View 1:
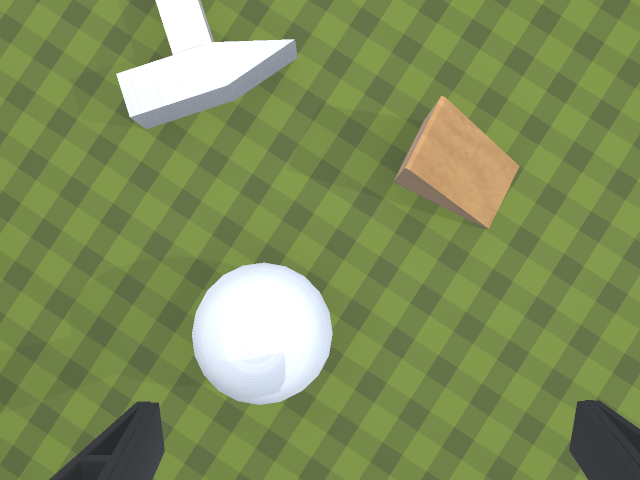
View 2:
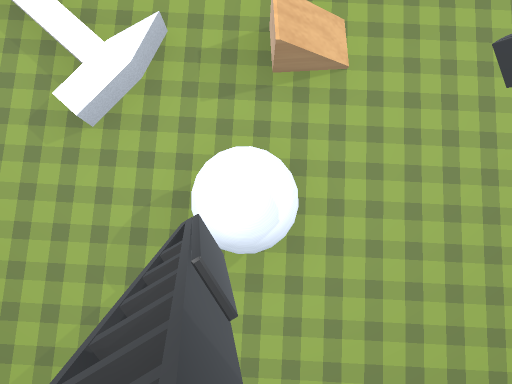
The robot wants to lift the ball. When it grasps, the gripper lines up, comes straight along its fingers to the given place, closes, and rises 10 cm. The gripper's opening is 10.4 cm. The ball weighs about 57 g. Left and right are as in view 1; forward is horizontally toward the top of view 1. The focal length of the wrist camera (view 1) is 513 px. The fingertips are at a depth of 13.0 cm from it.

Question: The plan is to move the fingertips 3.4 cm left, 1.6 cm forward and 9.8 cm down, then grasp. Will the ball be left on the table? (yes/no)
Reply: no
